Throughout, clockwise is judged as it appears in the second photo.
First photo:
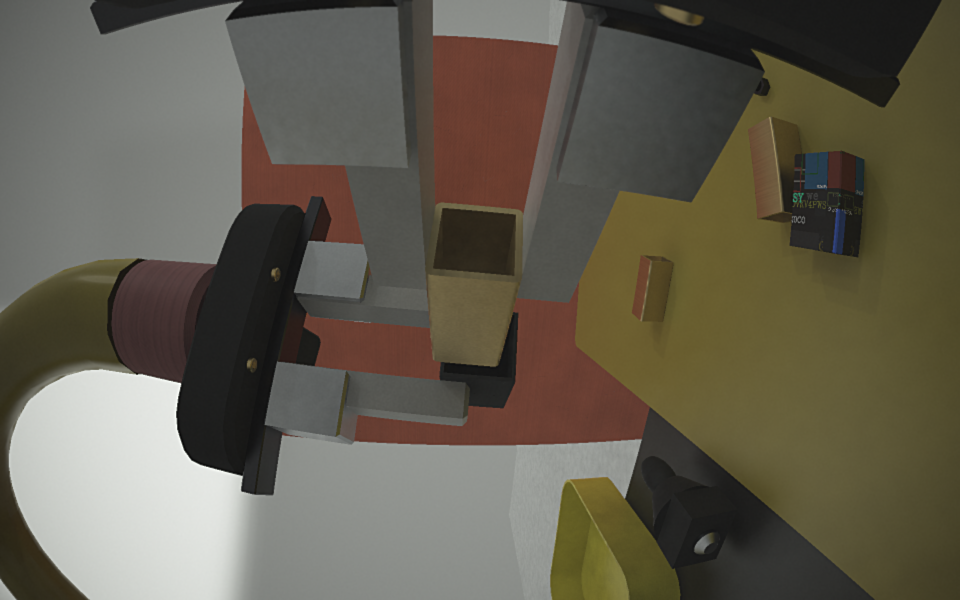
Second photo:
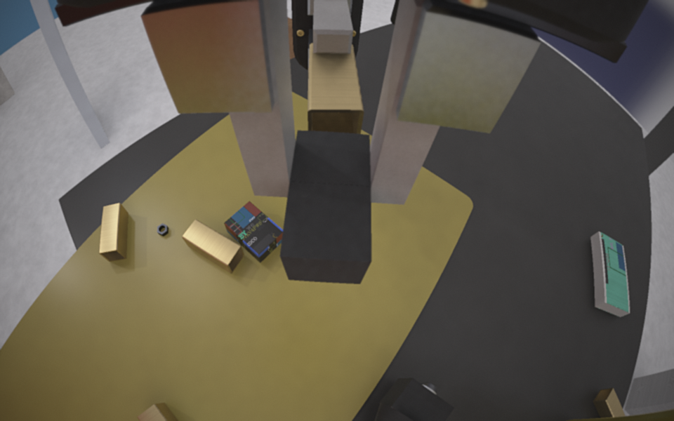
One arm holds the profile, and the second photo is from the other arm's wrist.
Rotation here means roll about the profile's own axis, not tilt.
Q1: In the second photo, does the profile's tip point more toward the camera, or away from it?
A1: toward

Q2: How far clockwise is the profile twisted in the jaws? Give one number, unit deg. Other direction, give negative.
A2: 0.0
